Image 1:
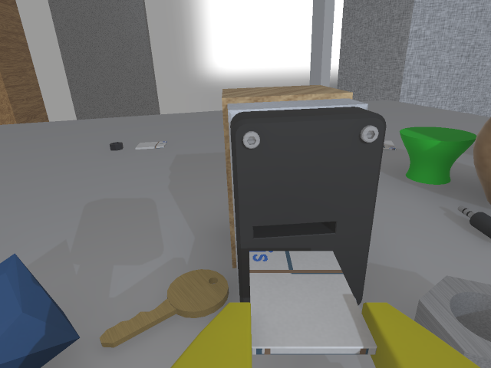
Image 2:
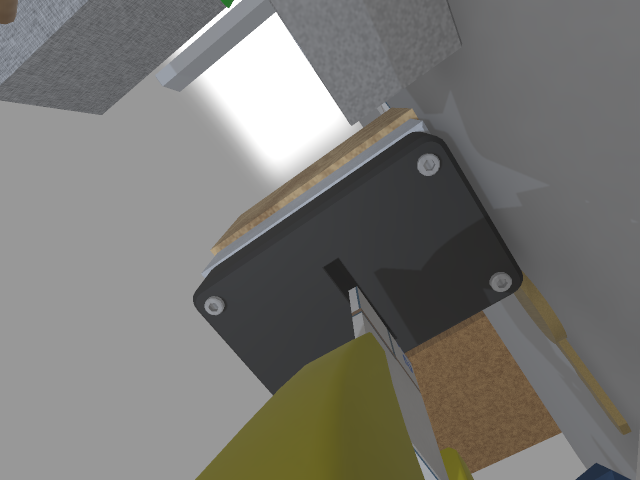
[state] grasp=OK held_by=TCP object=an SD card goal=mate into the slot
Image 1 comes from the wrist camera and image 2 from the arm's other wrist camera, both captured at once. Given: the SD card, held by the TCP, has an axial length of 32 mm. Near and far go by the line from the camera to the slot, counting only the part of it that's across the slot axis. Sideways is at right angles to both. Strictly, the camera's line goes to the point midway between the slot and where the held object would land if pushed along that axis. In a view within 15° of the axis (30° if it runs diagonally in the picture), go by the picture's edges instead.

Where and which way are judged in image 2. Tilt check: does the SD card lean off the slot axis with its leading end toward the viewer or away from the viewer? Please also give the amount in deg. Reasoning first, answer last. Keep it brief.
If it were straight, the SD card would be seen about 32° from end-on
It's seen about 35° from end-on
Its back end leans 35 - 32 = 3° away from the viewer, so its leading end points toward the viewer
So: Toward, 3 degrees

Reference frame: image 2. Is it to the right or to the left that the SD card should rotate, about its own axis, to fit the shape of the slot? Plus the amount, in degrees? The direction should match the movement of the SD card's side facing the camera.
Left, 2 degrees

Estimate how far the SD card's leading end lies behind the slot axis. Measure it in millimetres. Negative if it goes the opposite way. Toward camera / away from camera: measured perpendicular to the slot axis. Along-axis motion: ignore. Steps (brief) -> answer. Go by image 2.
Image 2: leading end at (380, 327), slot at (361, 304)
Image 1: leading end at (290, 253), slot at (294, 230)
Let g be the gap along the axis, d the offset away from image 2's camera, and s the offset to the right in image 2
s ≈ 3.5 mm
In image 2 it looks 5.6 mm out along the axis: 0.48 g + 0.88 d - 0.03 s = 5.6
In image 1 it looks 5.7 mm out along the axis: 0.54 g - 0.6 d + 0.59 s = 5.7
Solving: g = 8.7 mm, d = 1.8 mm
So: 1.8

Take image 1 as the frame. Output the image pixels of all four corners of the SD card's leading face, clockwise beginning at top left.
(249, 250), (332, 250), (331, 256), (249, 256)

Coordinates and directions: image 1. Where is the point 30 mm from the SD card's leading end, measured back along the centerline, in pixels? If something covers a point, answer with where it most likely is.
(311, 342)

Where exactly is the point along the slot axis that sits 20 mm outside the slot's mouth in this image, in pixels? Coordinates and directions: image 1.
(311, 270)

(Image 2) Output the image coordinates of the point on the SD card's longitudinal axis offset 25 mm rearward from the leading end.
(403, 417)

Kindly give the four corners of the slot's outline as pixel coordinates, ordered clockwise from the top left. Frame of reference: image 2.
(323, 267), (338, 258), (397, 338), (383, 347)

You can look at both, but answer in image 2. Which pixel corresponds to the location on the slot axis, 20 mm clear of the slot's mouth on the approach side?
(368, 353)

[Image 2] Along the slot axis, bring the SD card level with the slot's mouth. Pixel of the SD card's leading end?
(376, 308)

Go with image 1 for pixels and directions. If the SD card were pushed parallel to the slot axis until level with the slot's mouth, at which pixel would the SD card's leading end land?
(285, 237)
